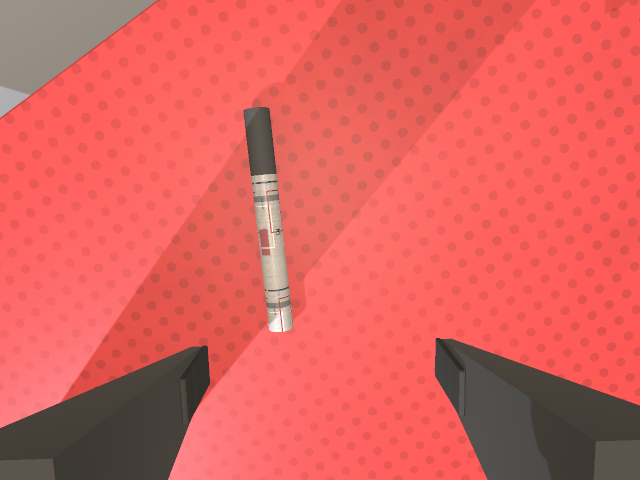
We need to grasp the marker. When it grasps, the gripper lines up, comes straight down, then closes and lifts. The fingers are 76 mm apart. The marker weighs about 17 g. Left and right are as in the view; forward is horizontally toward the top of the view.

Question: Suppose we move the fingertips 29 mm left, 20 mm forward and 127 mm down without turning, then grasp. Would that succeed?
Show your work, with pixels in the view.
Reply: Open fingertips: (211, 248) and (333, 245)
Their height above the table: 18 mm
Way in: clear.
Between the pads: nothing. They close 2 mm short of it.
Answer: No.
